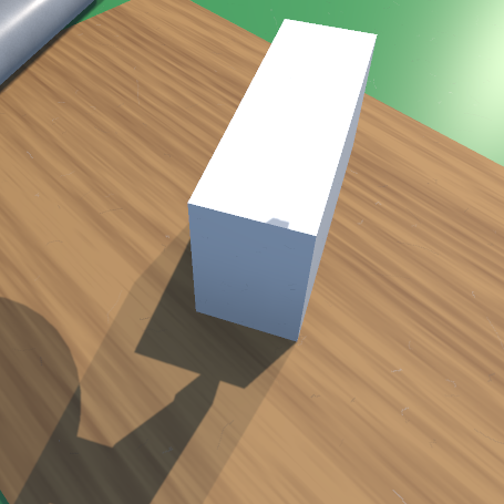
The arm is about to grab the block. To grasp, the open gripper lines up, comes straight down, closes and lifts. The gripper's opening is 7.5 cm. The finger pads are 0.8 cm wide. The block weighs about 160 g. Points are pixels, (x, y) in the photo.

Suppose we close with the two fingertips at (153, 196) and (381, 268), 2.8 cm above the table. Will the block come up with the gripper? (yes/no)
yes
